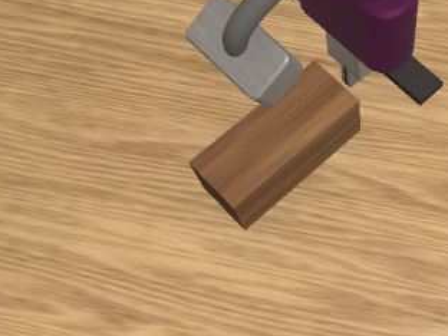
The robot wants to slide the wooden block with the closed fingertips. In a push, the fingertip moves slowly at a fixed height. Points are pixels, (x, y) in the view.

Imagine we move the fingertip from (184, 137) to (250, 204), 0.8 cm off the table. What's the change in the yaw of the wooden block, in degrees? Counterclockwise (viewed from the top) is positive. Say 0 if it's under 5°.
41
